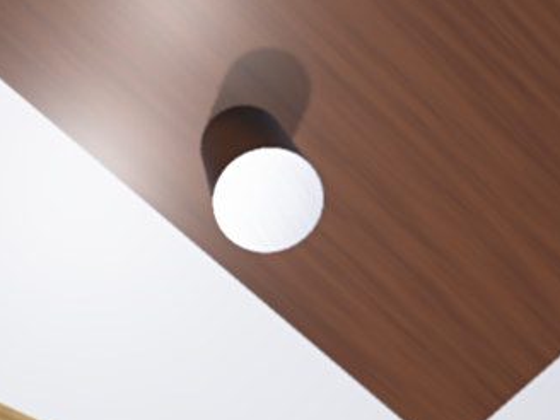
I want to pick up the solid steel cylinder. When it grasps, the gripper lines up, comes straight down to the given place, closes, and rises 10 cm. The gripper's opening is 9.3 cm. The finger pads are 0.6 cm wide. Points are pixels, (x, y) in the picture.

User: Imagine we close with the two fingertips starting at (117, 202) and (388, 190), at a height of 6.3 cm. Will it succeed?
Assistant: Yes
